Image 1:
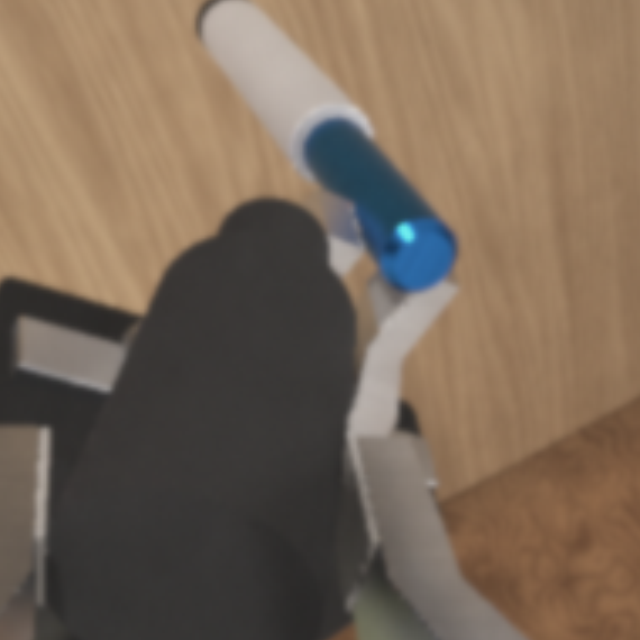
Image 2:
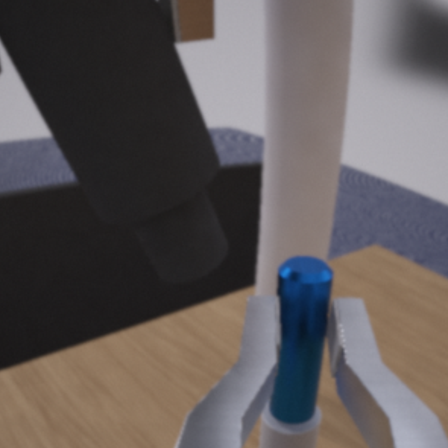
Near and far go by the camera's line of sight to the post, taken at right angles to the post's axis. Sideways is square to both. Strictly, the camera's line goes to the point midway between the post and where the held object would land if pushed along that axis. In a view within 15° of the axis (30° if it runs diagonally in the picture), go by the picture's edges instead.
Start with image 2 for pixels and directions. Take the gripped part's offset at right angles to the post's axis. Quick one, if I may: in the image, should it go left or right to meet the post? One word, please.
right
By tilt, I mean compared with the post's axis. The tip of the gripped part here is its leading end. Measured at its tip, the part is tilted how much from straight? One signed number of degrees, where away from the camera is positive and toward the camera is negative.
+12°
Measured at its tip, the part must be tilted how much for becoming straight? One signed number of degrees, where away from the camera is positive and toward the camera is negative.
-12°
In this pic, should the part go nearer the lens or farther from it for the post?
Farther
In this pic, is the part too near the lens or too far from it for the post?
Too near
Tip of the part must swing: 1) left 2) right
1
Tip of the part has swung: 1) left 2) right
2
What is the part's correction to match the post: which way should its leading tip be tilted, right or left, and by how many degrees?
Left, 19 degrees
